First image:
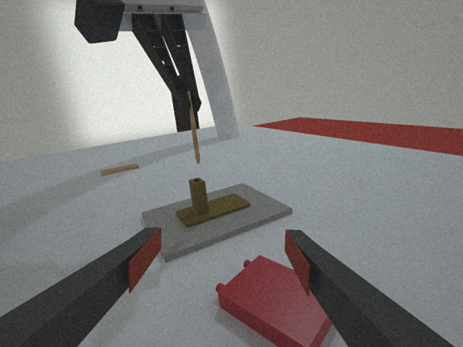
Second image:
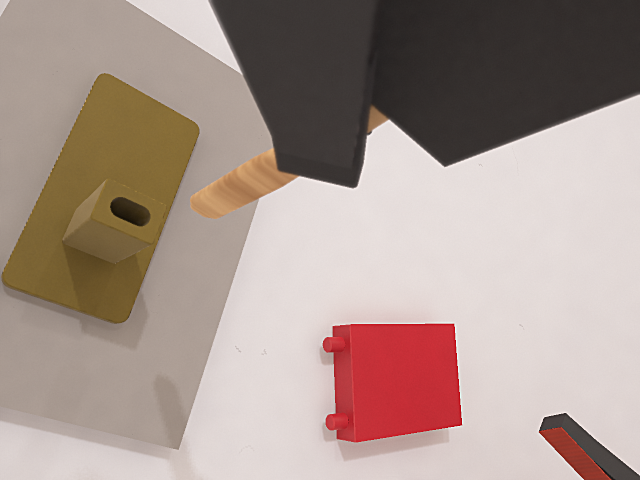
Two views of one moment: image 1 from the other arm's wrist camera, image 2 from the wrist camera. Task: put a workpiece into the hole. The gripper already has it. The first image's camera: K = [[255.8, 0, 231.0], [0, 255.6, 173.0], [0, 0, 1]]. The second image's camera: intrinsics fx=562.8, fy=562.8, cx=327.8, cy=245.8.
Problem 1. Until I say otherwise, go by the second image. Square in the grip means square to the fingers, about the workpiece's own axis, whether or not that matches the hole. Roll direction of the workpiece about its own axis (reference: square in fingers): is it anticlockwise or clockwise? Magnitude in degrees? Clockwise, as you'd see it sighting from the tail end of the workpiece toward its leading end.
7° clockwise
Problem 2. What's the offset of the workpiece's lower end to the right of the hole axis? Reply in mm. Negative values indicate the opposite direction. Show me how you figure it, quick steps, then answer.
Leading end at (199, 209), hole at (130, 211)
Gap along the axis ≈ 22.9 mm
Pushed straight in, it lands at (168, 226)
Its miss has a component of 39.3 px to the right
Scale that way ≈ 3.44 px/mm
Offset = 39.3 / 3.44 = 11.4 mm
Answer: 11.4
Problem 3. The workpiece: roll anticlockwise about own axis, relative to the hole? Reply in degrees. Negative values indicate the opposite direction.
-7
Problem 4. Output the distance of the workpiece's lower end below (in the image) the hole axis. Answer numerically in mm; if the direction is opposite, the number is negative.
2.8
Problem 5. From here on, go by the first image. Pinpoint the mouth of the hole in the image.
(196, 180)
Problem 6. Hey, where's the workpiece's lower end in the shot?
(198, 163)
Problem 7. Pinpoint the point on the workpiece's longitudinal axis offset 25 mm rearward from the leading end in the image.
(195, 140)
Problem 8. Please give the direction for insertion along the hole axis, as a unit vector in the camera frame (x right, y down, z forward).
[0.09, 0.94, 0.32]
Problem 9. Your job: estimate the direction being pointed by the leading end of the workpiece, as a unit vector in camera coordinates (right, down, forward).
[0.09, 0.94, 0.32]
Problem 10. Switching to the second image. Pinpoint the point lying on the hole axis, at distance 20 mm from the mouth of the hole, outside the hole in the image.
(154, 195)
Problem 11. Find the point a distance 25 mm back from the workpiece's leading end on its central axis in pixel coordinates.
(243, 186)
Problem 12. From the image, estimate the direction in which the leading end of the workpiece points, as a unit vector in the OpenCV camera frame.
[-0.58, 0.17, 0.80]
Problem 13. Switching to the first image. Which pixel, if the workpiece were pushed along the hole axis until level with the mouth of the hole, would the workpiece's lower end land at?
(201, 183)
